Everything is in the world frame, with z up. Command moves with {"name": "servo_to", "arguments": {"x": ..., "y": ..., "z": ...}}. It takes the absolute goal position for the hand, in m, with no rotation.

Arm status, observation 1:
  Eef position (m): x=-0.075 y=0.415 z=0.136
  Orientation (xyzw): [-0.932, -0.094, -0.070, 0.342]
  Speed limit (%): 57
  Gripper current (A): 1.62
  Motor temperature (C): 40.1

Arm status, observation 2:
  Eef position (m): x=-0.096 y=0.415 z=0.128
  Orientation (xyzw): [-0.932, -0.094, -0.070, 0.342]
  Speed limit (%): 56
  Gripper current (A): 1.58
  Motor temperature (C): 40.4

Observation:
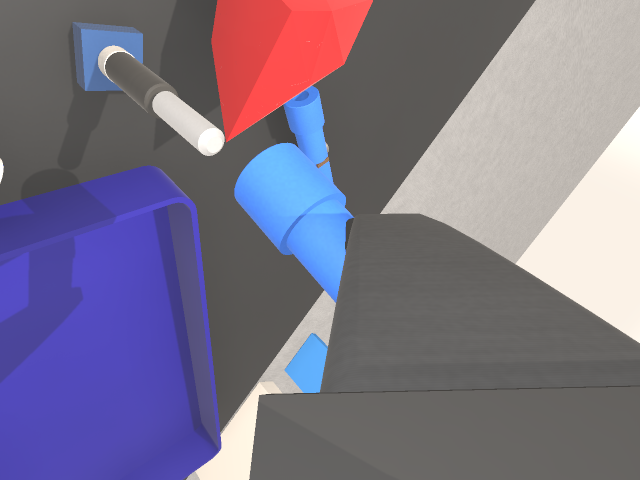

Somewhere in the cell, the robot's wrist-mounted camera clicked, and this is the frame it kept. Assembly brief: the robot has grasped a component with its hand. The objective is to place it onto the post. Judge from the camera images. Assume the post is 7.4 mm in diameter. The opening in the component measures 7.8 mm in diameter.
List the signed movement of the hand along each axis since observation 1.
x=-0.021 y=0.000 z=-0.008
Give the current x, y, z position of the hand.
x=-0.096 y=0.415 z=0.128
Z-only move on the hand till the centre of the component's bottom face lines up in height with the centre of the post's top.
{"name": "servo_to", "arguments": {"x": -0.096, "y": 0.415, "z": 0.105}}
